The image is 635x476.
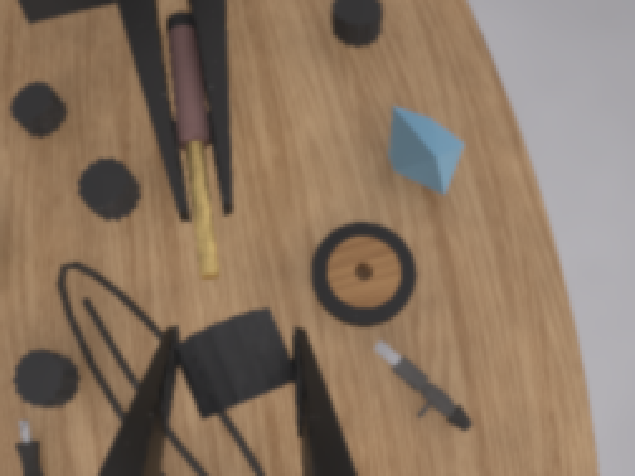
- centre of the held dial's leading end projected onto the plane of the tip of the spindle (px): (215, 279)
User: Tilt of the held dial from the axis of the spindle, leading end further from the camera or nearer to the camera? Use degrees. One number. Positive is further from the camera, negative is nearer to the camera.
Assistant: -4.7
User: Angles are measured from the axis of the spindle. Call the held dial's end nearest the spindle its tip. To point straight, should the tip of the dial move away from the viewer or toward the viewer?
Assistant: away
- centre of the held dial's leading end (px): (221, 329)
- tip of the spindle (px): (210, 276)
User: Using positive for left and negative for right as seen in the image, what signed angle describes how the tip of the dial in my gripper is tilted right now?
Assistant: 15.4°
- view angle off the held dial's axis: 81.8°
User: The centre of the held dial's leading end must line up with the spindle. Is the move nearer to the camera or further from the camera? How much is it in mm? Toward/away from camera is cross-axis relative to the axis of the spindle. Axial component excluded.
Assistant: Can't tell exactly from this view: somewhere between 6.0 mm nearer and 4.0 mm further. I'd look again from closer, or from another side.
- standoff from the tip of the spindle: 15.5 mm
